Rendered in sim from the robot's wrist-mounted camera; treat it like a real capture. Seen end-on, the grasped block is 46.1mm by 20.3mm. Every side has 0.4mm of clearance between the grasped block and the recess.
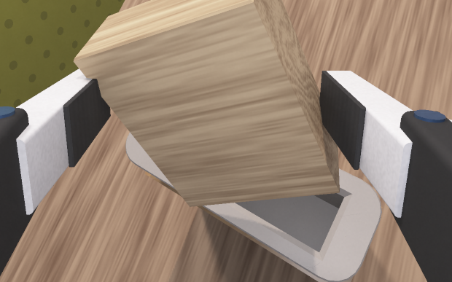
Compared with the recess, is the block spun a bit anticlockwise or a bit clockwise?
anticlockwise
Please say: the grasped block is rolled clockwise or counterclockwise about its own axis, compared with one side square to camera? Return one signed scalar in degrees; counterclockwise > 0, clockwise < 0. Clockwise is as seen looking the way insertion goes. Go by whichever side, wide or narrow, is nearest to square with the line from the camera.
-31
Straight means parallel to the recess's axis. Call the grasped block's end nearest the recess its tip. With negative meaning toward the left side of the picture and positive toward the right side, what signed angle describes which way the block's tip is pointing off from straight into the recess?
+14°
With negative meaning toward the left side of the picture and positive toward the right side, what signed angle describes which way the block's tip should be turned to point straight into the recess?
-14°
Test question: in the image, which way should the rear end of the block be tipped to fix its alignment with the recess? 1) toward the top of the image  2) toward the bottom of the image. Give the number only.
2
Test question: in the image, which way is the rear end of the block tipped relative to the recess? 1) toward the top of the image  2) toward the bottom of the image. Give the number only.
1
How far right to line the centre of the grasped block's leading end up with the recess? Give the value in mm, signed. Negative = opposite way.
0
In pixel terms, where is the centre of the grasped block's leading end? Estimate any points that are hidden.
[262, 172]
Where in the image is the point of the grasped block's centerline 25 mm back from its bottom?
[229, 115]
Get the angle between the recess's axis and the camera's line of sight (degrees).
11
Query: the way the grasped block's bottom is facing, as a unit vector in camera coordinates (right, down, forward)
[0.43, 0.75, 0.50]
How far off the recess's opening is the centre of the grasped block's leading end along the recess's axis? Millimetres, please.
Hard to tell from nearly end-on: about 19 to 35 mm. A side view would help.
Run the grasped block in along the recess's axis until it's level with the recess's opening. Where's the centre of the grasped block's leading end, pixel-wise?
[272, 190]
